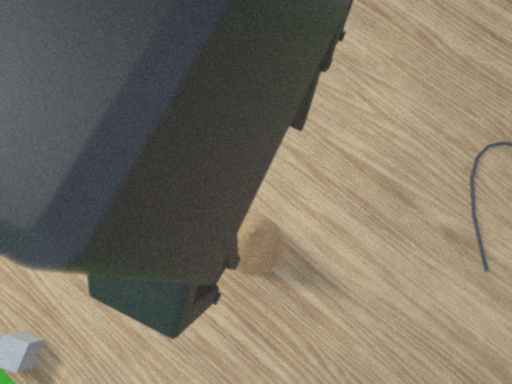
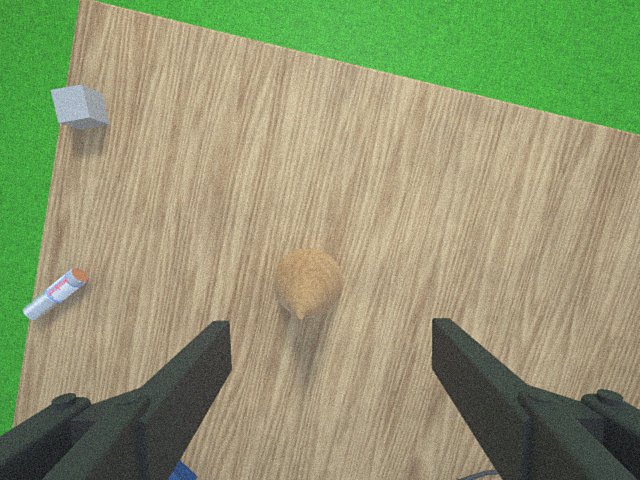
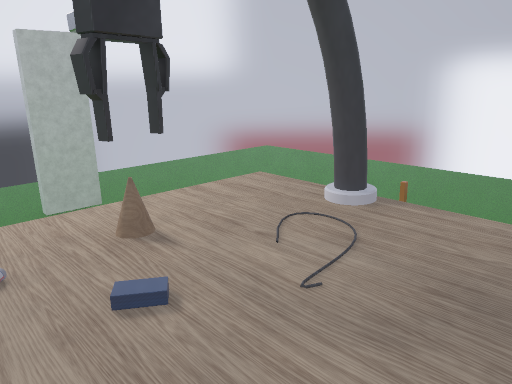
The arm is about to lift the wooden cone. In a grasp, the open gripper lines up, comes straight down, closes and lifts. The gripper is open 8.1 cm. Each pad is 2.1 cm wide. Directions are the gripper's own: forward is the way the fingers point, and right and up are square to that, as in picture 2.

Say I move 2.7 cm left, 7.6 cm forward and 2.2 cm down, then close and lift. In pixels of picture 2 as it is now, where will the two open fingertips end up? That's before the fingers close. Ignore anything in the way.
(222, 330) and (351, 329)

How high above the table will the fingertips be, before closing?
5.6 cm

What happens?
A finger catches its edge, and pushes it aside.

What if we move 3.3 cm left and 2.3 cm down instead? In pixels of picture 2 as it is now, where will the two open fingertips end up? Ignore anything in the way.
(155, 399) and (350, 397)

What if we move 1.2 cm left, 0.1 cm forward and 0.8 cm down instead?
(202, 364) and (399, 362)

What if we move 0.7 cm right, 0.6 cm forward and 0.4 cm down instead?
(250, 350) and (443, 348)

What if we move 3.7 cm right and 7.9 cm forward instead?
(323, 294) and (453, 292)
